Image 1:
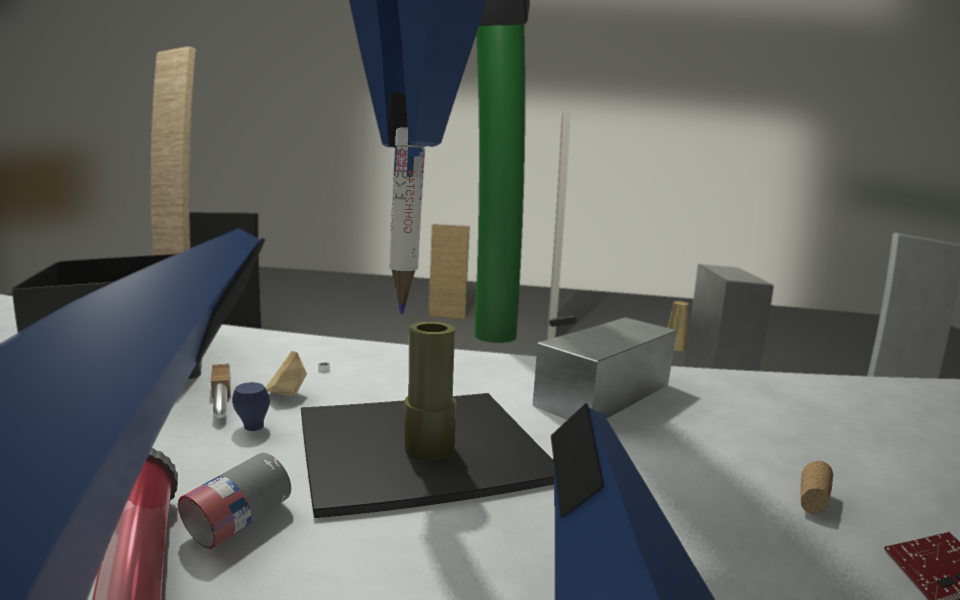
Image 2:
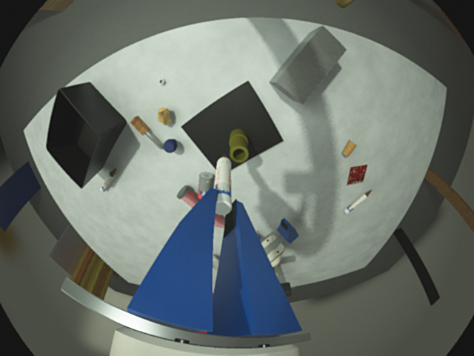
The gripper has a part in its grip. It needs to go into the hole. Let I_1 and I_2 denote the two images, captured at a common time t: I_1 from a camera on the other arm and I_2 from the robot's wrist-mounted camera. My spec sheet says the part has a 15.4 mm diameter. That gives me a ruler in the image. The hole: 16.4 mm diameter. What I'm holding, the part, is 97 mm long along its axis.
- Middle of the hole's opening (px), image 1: (432, 327)
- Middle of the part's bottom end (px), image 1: (401, 313)
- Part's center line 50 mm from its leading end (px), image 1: (405, 219)
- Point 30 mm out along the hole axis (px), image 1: (433, 270)
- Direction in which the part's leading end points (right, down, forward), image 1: [-0.07, 0.97, 0.24]
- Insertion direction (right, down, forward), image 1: [-0.05, 0.97, 0.22]
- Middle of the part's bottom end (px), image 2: (224, 154)
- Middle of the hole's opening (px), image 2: (239, 154)
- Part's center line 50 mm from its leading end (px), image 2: (223, 175)
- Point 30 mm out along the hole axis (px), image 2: (239, 165)
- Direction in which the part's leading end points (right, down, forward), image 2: [-0.05, -0.59, 0.81]
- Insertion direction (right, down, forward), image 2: [-0.03, -0.57, 0.82]
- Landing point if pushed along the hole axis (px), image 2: (224, 152)
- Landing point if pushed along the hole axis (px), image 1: (401, 322)

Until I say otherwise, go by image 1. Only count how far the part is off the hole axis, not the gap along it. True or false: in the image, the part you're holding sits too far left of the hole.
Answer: True

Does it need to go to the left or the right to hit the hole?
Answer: right

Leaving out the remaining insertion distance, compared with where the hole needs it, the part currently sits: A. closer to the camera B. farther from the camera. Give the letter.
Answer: B

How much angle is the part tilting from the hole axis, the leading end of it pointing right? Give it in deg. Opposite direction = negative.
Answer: -1

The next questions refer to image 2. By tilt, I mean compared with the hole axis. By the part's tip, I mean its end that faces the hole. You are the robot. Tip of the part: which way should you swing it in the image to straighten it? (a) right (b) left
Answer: a

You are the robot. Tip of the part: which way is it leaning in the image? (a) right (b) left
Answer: b
